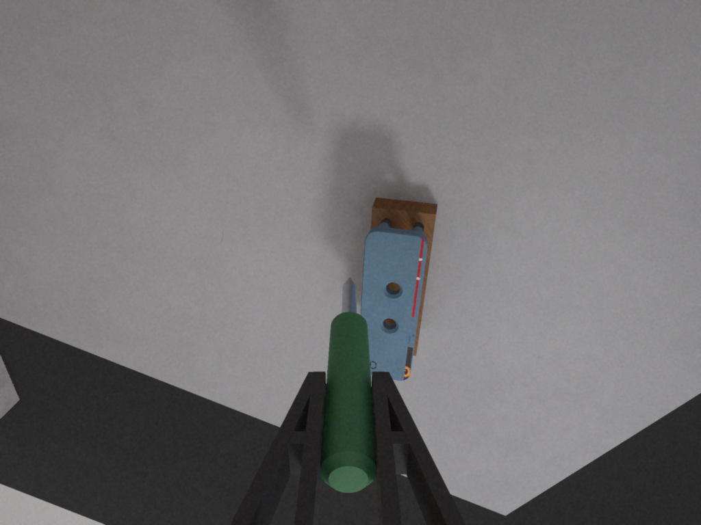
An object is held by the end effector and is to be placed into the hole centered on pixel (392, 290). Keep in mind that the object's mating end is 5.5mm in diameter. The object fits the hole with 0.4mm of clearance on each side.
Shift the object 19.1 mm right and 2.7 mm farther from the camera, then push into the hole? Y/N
No. Tilt the object's rear end 12° left and 4° farther from the camera, pivoting on its tip. Then make that move, and guide it straight in.
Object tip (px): (349, 277)
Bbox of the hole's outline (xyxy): [385, 283, 399, 296]
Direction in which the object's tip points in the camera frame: [0.00, -0.43, 0.90]
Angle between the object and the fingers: 0°
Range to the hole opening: 18.1 cm
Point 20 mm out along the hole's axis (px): (385, 314)
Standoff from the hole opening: 8.3 mm
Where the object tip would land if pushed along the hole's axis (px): (353, 269)
